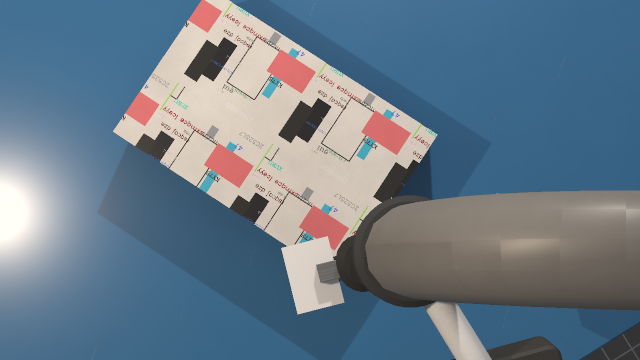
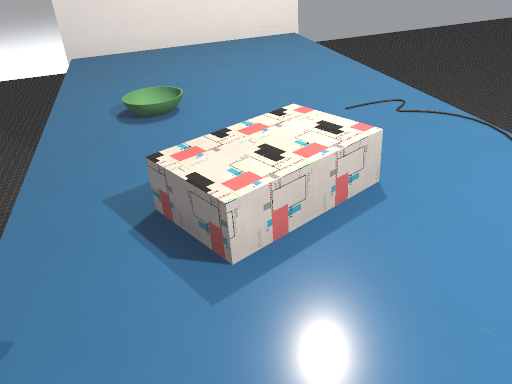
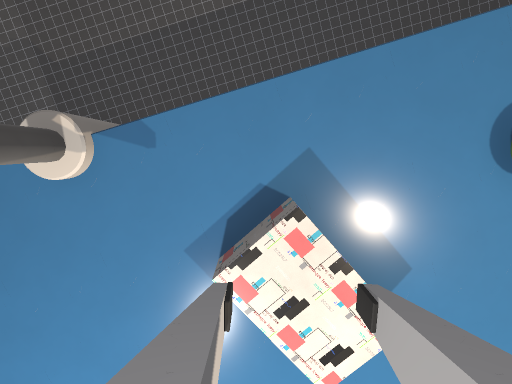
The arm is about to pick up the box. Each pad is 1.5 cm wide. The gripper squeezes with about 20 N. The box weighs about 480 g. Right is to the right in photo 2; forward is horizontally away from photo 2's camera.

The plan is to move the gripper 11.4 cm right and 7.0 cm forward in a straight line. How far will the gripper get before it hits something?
All the way
